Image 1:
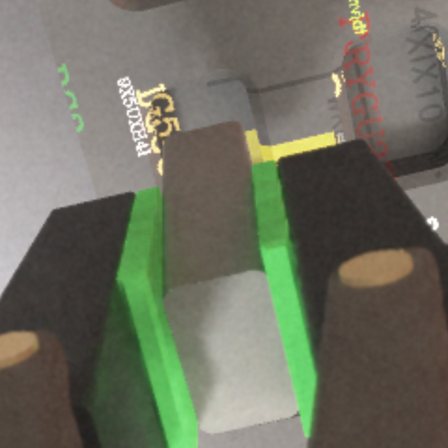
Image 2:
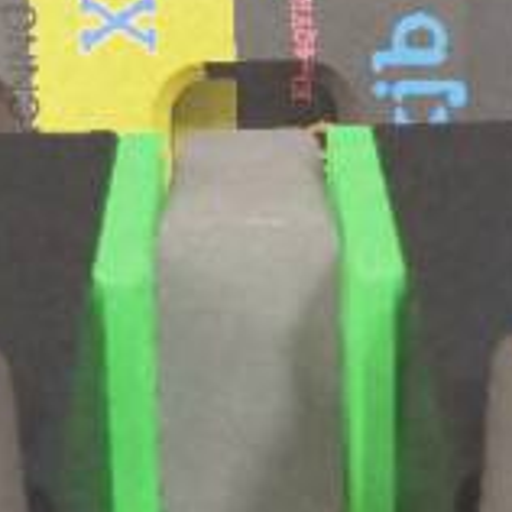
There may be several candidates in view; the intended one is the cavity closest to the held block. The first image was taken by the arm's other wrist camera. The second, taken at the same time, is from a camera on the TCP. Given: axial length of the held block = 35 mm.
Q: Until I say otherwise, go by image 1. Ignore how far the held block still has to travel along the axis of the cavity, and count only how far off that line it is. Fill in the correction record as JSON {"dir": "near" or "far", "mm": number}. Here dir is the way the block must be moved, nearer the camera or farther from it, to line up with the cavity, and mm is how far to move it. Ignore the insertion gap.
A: {"dir": "far", "mm": 0.6}
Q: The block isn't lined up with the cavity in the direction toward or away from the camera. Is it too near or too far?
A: Too near
